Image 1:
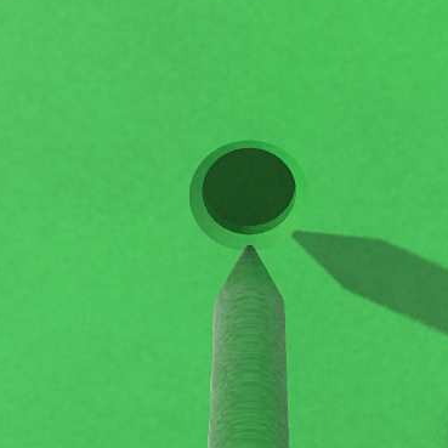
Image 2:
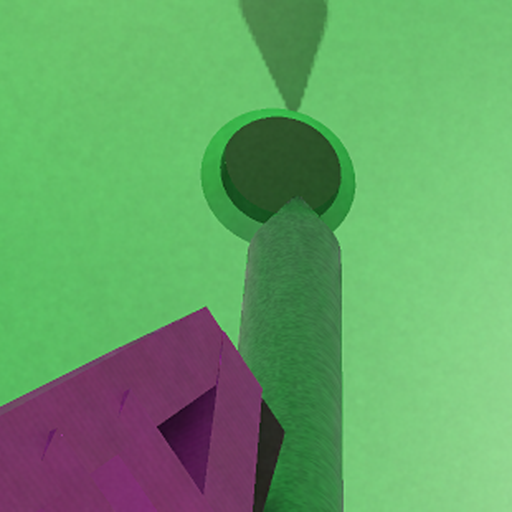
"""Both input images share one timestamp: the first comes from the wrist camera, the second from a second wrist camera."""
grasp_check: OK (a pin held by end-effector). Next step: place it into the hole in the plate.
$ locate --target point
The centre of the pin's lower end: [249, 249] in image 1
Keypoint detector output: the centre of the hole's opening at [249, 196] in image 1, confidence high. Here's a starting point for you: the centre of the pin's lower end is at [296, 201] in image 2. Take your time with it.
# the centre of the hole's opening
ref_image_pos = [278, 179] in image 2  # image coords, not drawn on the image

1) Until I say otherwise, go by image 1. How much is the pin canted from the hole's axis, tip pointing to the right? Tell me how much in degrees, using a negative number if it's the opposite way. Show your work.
Tip at [249, 249]
20 mm back along its center line: [248, 414]
If it were straight, that would be at [250, 375]
The difference has a component of 1.6 px to the left
At about 15.05 px/mm, that's 1.6 / 15.05 = 0.1 mm
Its rear end leans asin(0.1 / 20) = 0° that way
So: 0
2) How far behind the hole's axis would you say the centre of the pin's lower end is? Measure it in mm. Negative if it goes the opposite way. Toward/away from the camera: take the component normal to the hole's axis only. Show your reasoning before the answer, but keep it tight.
Image 1: tip at [249, 249], hole at [249, 196]
Image 2: tip at [296, 201], hole at [278, 179]
Let g be the gap along the axis, d the offset away from image 1's camera, and s the offset to the right in image 1
s ≈ 0.0 mm
In image 1 it looks 4.1 mm out along the axis: 0.38 g + 0.92 d = 4.1
In image 2 it looks 0.9 mm out along the axis: 0.47 g - 0.67 d - 0.58 s = 0.9
Solving: g = 5.2 mm, d = 2.3 mm
So: 2.3
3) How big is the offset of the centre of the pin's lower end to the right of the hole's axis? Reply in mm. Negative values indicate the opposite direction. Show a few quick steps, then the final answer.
Tip at [249, 249], hole at [249, 196]
Gap along the axis ≈ 5.1 mm
Pushed straight in, it lands at [249, 222]
Its miss has a component of 0.2 px to the right
Scale that way ≈ 12.21 px/mm
Offset = 0.2 / 12.21 = 0.0 mm
So: 0.0
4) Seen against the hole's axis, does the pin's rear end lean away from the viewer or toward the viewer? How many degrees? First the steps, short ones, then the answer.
If it were straight, the pin would be seen about 25° from end-on
It's seen about 34° from end-on
Its rear end leans 34 - 25 = 9° away from the viewer, so its tip points toward the viewer
So: away, 9°
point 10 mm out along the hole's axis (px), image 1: [249, 247]
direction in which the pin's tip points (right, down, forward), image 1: [0.00, -0.50, 0.86]
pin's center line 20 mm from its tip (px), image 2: [289, 358]
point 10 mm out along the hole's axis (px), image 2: [249, 257]
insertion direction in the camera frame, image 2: [0.07, -0.32, 0.94]
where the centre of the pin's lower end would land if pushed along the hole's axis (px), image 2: [309, 164]
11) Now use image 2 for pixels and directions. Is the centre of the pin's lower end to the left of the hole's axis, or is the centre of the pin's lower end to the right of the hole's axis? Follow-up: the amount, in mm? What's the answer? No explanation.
right, 1.5 mm
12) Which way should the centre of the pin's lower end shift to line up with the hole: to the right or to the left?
left
